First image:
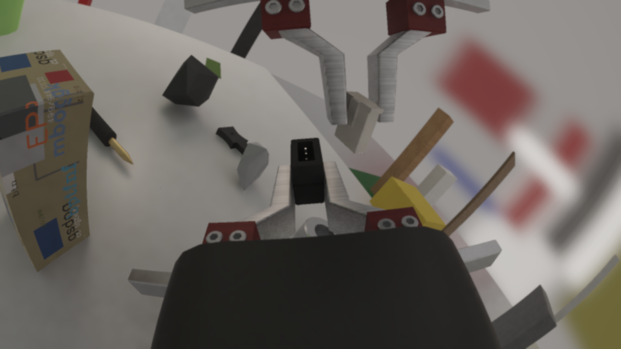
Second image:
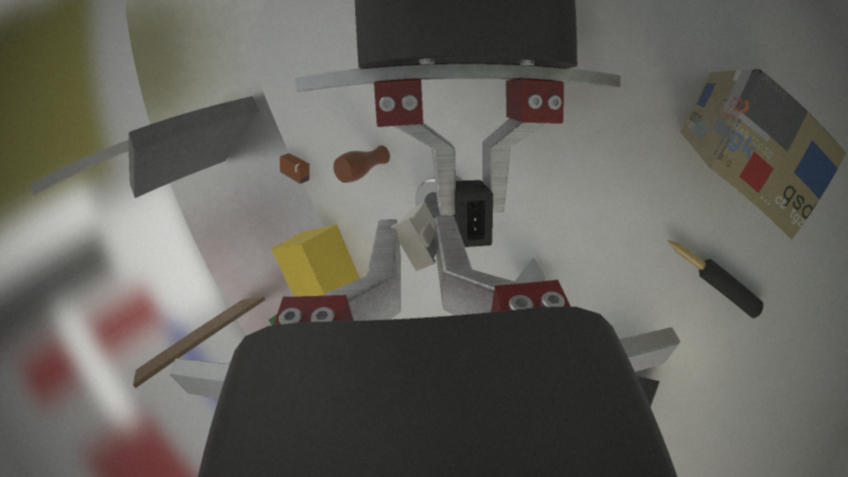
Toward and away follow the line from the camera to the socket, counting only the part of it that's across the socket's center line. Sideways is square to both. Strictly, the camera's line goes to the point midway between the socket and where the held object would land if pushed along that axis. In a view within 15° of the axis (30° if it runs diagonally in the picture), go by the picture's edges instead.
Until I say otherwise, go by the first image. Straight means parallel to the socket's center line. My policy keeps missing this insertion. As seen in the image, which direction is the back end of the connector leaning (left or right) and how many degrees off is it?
Right, 15.3 degrees

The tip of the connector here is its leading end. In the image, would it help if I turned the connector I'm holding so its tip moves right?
Yes

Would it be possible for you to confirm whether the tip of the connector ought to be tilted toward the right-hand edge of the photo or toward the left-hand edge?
It ought to be tilted toward the right-hand edge.

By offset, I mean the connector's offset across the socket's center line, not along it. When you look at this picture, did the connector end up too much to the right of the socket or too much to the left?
right

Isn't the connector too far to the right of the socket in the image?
Yes

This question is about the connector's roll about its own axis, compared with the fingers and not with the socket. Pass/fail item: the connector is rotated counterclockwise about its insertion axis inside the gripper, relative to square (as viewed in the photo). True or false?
True

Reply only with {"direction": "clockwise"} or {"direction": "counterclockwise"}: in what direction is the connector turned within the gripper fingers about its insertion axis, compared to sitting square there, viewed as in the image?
{"direction": "counterclockwise"}

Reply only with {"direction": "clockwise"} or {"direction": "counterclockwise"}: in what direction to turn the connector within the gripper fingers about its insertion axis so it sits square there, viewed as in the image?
{"direction": "clockwise"}

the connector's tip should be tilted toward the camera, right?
no

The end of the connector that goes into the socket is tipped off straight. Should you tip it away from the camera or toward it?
away

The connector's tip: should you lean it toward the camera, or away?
away

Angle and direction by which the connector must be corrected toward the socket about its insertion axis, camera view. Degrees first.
26.4° clockwise

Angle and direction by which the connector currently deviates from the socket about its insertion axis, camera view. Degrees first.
26.4° counterclockwise

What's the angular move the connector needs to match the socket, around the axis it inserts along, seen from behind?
26.4 degrees clockwise

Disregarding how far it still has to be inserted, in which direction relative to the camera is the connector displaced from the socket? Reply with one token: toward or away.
away

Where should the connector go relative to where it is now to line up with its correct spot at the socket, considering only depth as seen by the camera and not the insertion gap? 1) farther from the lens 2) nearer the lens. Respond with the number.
2
